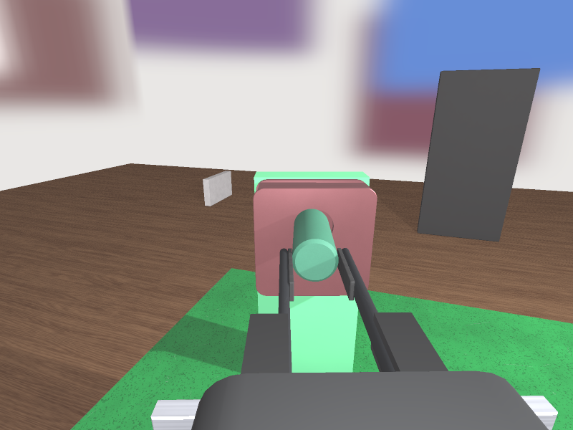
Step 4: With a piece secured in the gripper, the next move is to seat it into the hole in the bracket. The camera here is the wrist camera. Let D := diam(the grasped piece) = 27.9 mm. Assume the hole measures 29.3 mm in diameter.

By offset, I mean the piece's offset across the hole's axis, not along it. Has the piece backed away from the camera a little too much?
No

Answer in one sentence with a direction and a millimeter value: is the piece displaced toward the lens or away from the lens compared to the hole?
It is displaced 4 mm toward the lens.

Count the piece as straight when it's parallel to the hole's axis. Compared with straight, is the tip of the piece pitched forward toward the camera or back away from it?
The tip is pitched back away from the camera.

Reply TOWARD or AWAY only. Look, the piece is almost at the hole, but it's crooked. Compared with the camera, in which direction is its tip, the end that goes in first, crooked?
AWAY

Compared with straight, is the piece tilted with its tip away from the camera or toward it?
It's tilted with its tip away from the camera.

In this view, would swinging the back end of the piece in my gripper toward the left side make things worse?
Yes

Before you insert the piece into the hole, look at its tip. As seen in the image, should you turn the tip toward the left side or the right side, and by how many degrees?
The left side, 2 degrees

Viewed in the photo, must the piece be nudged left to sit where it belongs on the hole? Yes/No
No
